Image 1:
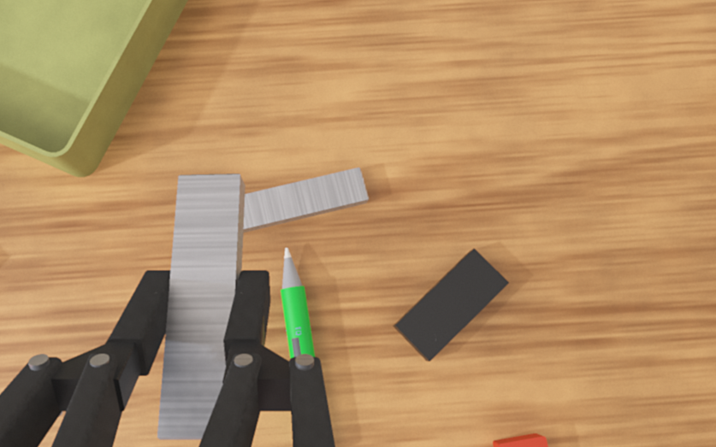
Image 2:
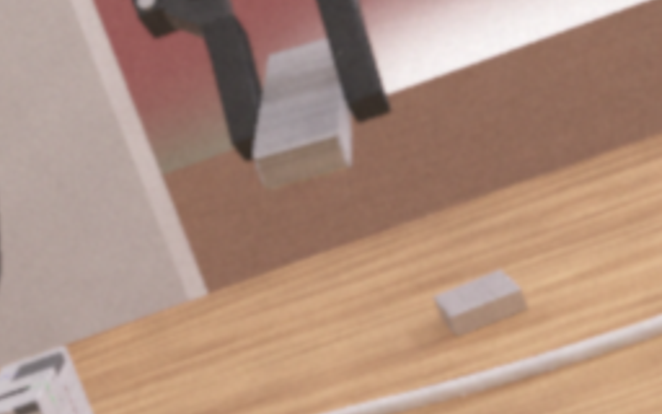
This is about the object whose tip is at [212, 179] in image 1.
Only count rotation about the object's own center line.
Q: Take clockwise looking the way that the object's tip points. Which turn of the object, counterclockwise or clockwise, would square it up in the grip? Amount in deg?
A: 3° clockwise

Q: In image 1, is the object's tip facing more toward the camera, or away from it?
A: Away
